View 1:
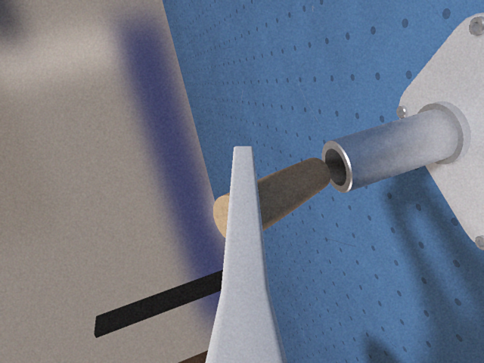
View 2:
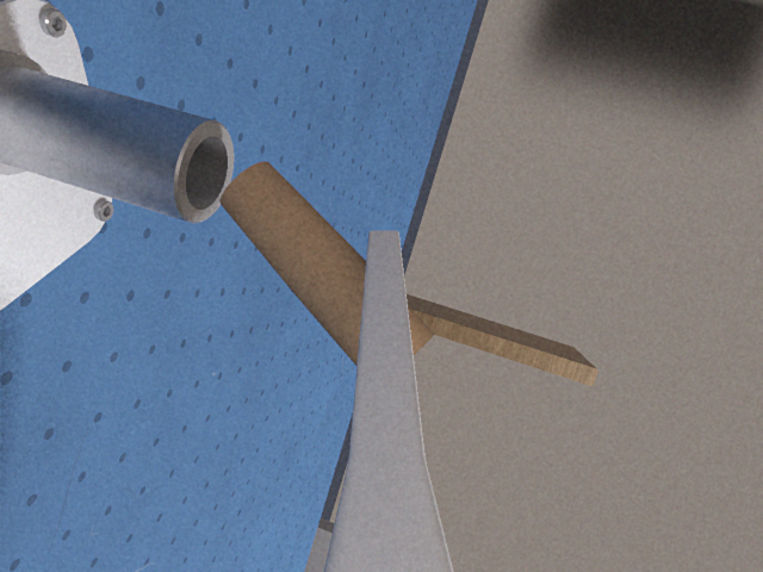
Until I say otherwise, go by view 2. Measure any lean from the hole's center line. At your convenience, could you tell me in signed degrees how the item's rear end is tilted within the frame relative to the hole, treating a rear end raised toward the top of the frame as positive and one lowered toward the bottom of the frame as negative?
-31°
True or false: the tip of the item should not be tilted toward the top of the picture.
True
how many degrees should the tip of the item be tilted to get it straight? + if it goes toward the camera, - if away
-3°
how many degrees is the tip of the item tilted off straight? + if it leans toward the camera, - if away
+3°
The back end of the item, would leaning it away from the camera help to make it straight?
No
